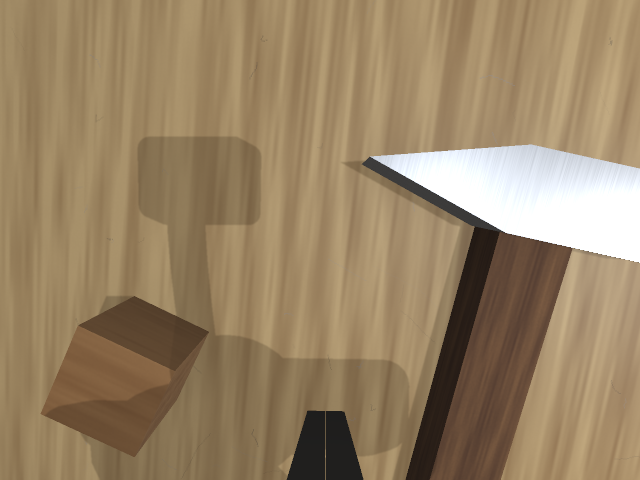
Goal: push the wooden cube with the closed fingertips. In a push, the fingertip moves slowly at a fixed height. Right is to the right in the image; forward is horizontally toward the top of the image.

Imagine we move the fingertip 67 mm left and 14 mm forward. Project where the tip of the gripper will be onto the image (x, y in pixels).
[151, 382]

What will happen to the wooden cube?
It slides along with almost no turn.
